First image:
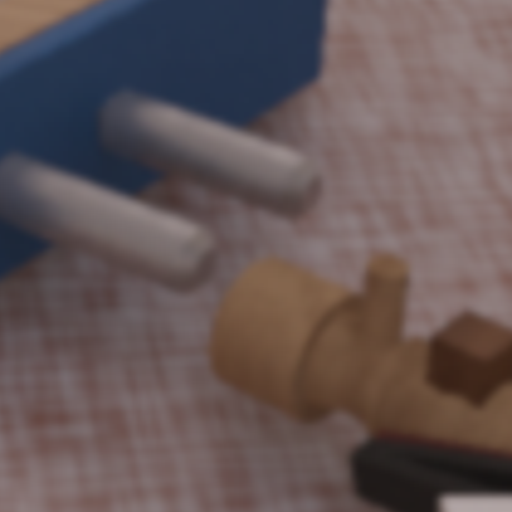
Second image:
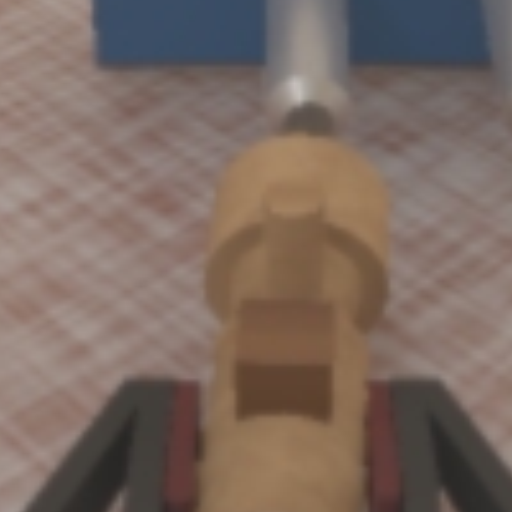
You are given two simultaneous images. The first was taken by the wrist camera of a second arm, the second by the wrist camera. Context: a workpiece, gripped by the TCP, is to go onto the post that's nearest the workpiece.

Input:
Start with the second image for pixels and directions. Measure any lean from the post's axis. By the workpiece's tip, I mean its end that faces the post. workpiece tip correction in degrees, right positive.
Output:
-3
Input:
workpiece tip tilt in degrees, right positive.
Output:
3
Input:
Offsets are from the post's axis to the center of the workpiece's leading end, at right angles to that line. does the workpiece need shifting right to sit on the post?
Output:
yes
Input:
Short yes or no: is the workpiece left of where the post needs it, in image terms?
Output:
Yes
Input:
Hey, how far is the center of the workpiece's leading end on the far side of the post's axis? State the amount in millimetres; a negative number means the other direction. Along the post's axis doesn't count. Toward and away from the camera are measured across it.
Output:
4.6
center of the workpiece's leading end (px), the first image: (249, 320)
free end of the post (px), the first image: (206, 267)
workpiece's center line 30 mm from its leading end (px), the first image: (448, 412)
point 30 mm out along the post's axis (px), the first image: (408, 349)
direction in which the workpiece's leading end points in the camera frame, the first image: [-0.76, -0.38, 0.53]
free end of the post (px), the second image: (308, 122)
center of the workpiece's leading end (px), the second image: (302, 203)
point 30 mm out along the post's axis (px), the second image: (312, 318)
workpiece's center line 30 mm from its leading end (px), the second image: (286, 415)
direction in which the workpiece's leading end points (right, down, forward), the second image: [0.05, -0.53, 0.85]
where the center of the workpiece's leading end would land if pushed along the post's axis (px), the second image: (301, 159)
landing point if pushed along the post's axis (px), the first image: (201, 300)
